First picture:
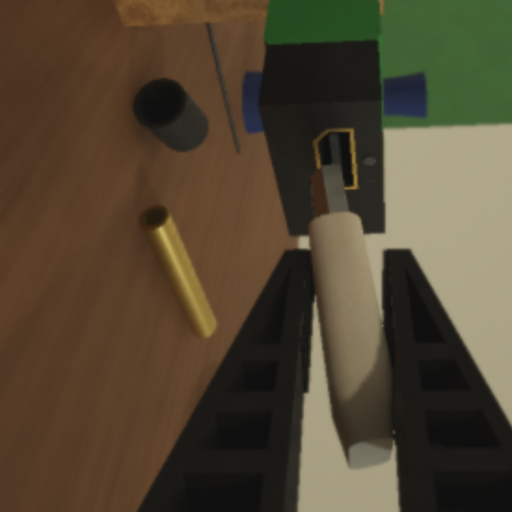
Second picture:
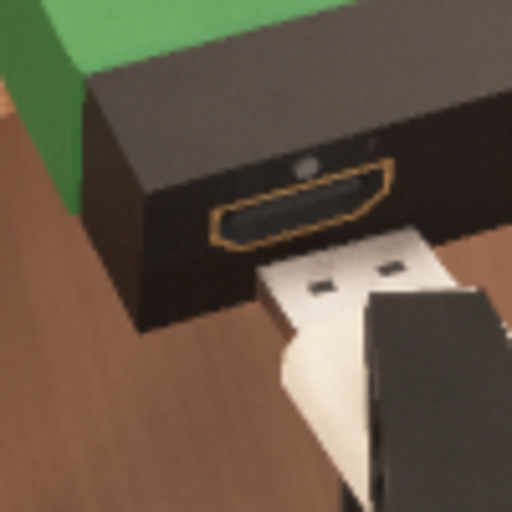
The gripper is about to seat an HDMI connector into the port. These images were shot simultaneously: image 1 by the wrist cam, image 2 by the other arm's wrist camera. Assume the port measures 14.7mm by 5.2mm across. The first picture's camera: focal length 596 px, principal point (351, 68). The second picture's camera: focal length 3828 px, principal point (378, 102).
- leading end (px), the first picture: (325, 191)
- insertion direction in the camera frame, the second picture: [-0.41, -0.70, 0.58]
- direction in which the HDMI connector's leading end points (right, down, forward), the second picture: [-0.43, -0.58, 0.69]
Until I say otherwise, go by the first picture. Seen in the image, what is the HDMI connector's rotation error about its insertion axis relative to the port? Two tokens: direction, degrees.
clockwise 3
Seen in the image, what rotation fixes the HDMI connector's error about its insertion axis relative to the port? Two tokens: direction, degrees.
anticlockwise 3
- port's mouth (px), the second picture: (301, 209)
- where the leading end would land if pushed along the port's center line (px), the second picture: (306, 219)
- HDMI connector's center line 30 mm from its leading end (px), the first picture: (361, 400)
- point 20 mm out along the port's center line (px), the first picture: (334, 279)
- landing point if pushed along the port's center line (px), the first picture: (326, 163)
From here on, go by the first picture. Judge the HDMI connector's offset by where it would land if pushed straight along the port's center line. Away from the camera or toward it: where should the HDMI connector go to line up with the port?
Toward it
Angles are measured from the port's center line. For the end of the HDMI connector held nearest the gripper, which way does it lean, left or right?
right
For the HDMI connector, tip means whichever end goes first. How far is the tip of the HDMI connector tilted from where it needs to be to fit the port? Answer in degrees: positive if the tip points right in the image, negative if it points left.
-10°
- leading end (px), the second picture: (332, 267)
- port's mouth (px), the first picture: (336, 160)
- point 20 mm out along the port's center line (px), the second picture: (402, 393)
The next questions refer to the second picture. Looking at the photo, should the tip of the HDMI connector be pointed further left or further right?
It should be pointed further right.
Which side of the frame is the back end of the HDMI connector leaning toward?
Right
